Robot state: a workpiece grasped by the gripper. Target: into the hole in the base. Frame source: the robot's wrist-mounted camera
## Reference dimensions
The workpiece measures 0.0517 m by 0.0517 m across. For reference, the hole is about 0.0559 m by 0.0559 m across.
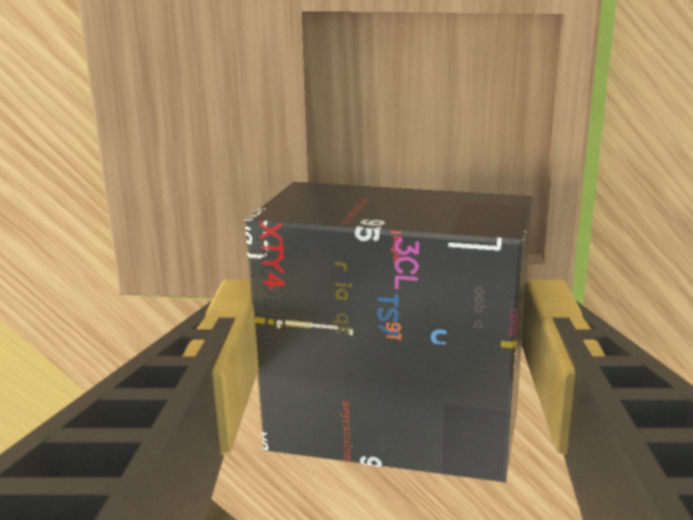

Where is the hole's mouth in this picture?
[428, 144]
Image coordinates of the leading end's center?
[409, 298]
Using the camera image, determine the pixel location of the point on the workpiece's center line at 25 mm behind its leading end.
[383, 348]
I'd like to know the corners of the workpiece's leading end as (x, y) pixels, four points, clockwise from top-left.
[297, 183], [529, 197], [514, 407], [307, 383]
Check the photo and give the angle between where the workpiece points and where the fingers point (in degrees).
13°
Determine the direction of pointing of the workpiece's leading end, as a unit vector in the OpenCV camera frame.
[0.22, -0.39, 0.89]
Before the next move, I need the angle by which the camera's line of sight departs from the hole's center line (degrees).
13°
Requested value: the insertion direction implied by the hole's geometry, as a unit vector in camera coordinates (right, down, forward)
[0.10, -0.40, 0.91]
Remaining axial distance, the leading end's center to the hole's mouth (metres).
Can't tell exactly when looking along the axis: about 0.0050 to 0.0240 m. A look from the side would settle it.
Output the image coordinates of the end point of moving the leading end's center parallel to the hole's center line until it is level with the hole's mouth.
[413, 276]
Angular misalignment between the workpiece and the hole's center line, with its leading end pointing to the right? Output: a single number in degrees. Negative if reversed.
+7
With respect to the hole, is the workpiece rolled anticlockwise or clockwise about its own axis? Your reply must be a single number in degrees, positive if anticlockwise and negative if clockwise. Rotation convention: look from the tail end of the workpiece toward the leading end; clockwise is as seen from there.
0
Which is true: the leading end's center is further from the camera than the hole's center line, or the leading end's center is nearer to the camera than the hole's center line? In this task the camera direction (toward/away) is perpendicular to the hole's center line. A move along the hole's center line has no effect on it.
Further
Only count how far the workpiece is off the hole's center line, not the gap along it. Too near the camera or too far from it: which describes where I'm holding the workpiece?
Too far from it.
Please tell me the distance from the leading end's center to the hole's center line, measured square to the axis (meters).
0.0324 m
